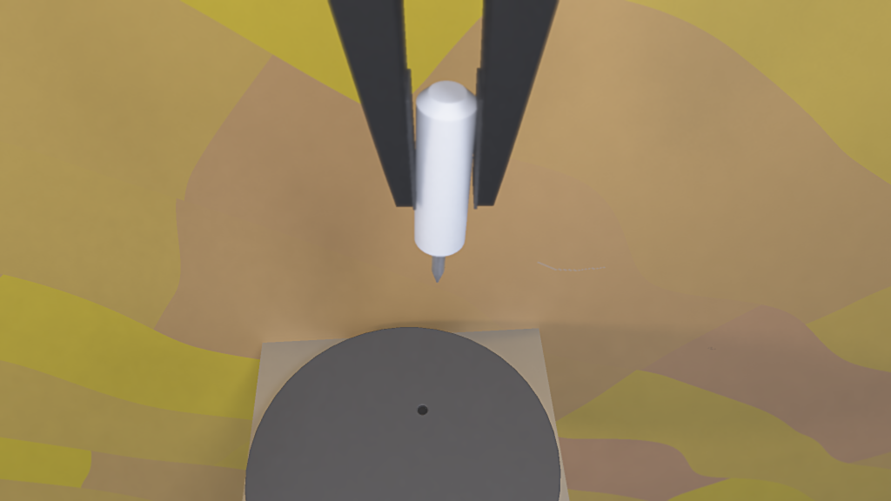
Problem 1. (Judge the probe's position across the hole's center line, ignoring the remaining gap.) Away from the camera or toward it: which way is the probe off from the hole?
toward

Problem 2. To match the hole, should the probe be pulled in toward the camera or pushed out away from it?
Pushed out

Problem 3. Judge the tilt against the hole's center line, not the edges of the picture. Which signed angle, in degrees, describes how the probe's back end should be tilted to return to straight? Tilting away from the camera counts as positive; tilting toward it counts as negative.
-3.2°

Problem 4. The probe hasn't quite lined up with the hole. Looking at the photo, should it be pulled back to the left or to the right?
It should be pulled back to the left.

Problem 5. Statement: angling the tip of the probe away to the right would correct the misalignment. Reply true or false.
true
